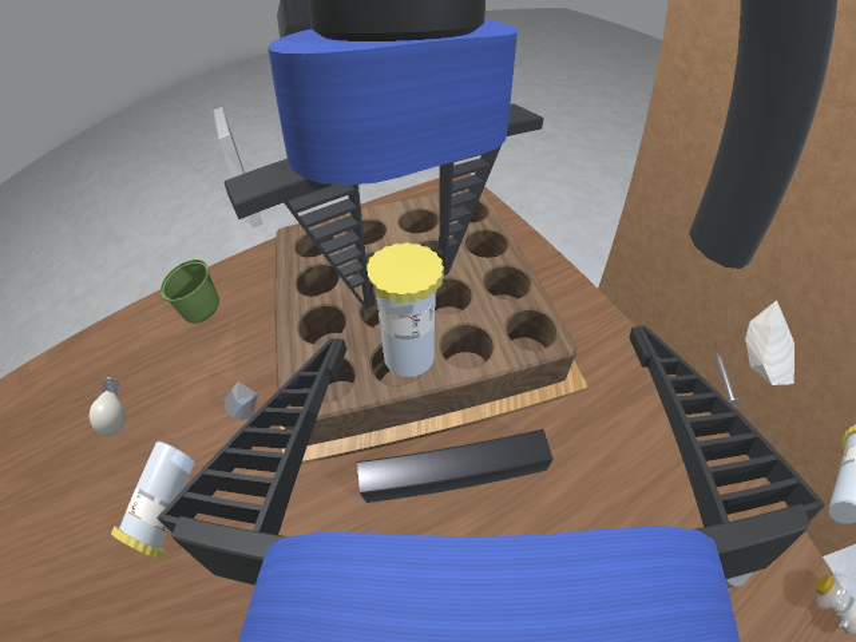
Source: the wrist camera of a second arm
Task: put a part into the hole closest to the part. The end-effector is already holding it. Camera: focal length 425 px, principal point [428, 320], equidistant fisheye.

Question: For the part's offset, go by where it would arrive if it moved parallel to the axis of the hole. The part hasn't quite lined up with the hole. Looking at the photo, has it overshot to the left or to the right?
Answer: It has overshot to the right.
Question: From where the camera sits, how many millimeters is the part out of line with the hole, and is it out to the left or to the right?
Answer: 6.8 mm, to the right
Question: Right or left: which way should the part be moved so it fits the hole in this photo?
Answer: left
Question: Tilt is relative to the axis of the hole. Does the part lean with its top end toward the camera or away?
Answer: away
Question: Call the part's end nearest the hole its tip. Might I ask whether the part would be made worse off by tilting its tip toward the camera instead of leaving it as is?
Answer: Yes
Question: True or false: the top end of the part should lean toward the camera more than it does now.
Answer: True
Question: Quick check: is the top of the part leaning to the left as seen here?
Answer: No.
